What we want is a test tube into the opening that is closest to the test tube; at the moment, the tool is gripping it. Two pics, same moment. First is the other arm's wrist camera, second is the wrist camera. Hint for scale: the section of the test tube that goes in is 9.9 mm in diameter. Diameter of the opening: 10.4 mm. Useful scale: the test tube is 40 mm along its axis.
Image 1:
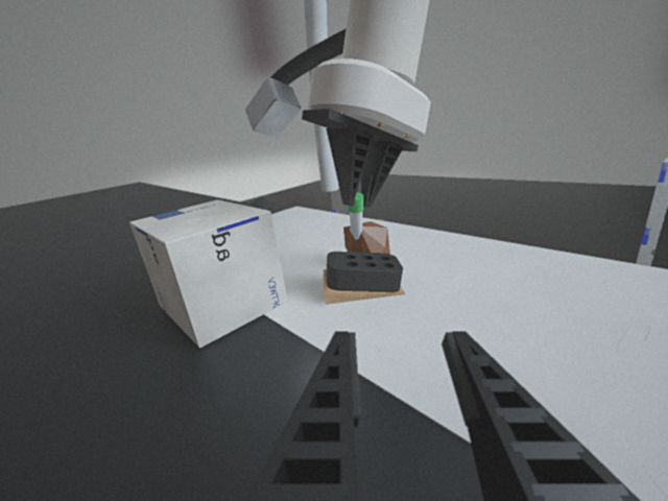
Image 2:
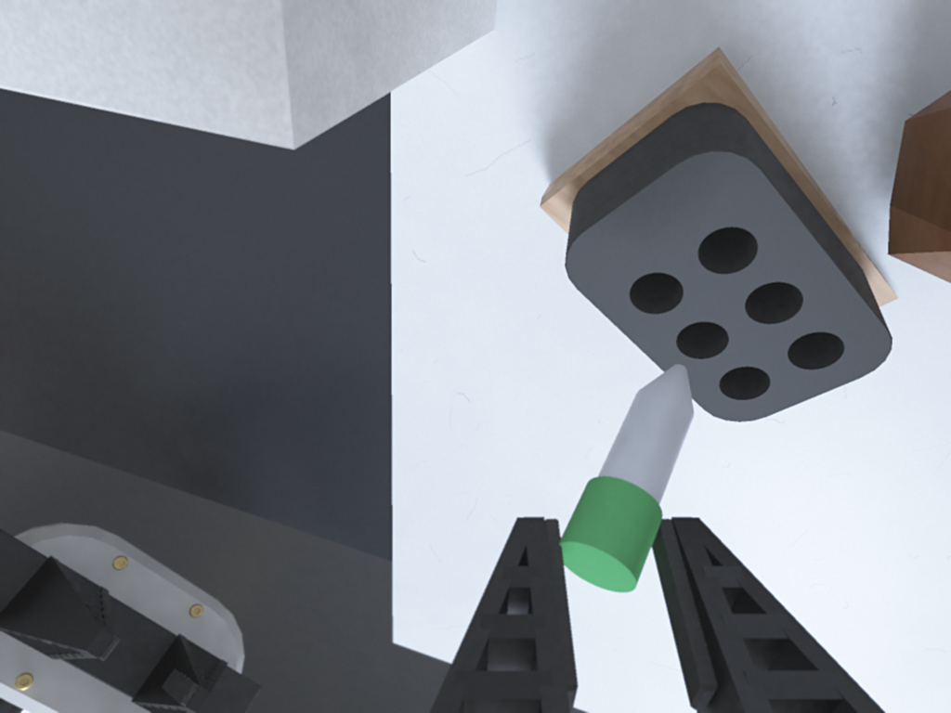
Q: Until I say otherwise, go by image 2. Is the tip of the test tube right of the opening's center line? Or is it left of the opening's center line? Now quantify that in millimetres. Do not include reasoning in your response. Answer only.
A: right, 3 mm
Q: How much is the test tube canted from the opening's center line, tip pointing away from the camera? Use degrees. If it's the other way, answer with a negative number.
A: -2.1
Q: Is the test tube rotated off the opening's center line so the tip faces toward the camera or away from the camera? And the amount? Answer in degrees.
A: toward, 2.1°
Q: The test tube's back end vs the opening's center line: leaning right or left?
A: left
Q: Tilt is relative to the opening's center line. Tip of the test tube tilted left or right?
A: Right
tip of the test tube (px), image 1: (356, 238)
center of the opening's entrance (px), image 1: (352, 264)
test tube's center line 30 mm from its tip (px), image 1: (355, 207)
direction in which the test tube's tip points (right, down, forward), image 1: [0.07, 0.78, 0.63]
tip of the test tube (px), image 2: (679, 369)
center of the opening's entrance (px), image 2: (656, 293)
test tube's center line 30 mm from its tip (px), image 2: (619, 510)
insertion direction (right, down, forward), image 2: [0.18, -0.68, 0.71]
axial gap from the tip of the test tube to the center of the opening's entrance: 22 mm
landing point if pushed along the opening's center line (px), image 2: (674, 293)
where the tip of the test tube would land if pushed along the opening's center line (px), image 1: (354, 262)
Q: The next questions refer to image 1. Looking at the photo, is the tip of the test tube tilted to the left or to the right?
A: To the right.
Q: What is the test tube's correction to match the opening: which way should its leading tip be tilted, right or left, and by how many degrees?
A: Left, 5.9 degrees
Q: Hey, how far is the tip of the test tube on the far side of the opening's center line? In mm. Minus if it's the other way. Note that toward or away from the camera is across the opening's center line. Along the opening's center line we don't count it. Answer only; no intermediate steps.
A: 3
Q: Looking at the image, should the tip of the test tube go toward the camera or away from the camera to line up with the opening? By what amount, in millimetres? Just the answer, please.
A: toward, 3 mm
